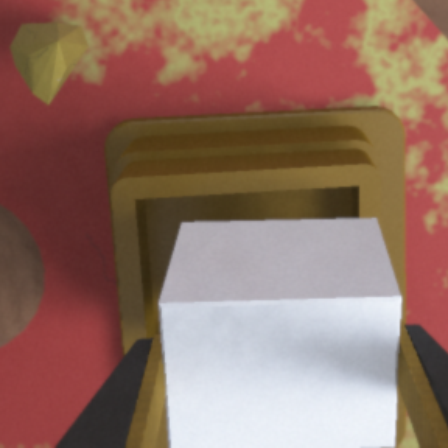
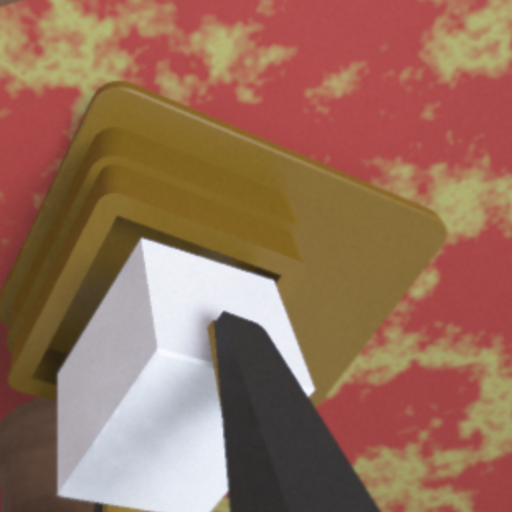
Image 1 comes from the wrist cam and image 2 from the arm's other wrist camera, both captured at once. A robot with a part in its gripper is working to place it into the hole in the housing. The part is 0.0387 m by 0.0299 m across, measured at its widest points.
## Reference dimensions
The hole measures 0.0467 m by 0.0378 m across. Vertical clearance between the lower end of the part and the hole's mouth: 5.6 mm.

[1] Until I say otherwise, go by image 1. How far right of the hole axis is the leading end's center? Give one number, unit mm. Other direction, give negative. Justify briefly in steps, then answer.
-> Leading end at [280, 284], hole at [252, 276]
Gap along the axis ≈ 5.6 mm
Pushed straight in, it lands at [279, 271]
Its miss has a component of 26.9 px right
Scale that way ≈ 4.68 px/mm
Offset = 26.9 / 4.68 = 5.7 mm
Answer: 5.7

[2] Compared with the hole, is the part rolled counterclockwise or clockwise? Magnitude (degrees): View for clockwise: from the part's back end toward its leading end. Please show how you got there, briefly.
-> Across its leading end, its midline runs from [188, 286] to [371, 282]
Matched to the hole, that would run from [188, 288] to [371, 279]
So it's rolled about 1° clockwise
Answer: Clockwise, 1°

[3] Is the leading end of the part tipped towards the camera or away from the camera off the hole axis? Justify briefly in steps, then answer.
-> Leading end at [280, 284]
20 mm back along its center line: [281, 349]
If it were straight, that would be at [285, 339]
The difference has a component of 9.8 px away from the camera
At about 5.16 px/mm, that's 9.8 / 5.16 = 1.9 mm
Its back end leans asin(1.9 / 20) = 5° that way, so its leading end points towards the camera
Answer: Towards

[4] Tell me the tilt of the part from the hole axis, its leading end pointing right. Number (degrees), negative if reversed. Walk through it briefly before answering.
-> Leading end at [280, 284]
20 mm back along its center line: [281, 349]
If it were straight, that would be at [285, 339]
The difference has a component of 4.7 px left
At about 5.69 px/mm, that's 4.7 / 5.69 = 0.8 mm
Its back end leans asin(0.8 / 20) = 2° that way, so its leading end points right
Answer: 2

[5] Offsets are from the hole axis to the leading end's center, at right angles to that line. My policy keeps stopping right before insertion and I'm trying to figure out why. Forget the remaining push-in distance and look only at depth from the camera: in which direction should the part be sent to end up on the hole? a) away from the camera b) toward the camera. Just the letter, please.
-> a

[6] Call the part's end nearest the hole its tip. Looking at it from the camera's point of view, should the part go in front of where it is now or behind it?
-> behind
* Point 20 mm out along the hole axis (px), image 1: [253, 328]
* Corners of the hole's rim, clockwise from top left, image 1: [134, 199], [359, 185], [361, 348], [148, 365]
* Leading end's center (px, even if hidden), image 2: [163, 326]
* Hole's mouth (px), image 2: [153, 328]
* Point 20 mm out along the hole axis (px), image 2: [158, 401]
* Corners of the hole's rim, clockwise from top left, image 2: [117, 215], [281, 275], [183, 421], [31, 378]
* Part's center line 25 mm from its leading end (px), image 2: [181, 433]
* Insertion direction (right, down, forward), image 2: [-0.08, -0.45, 0.89]
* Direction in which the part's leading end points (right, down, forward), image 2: [-0.14, -0.52, 0.84]
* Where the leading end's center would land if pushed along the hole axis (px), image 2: [162, 307]
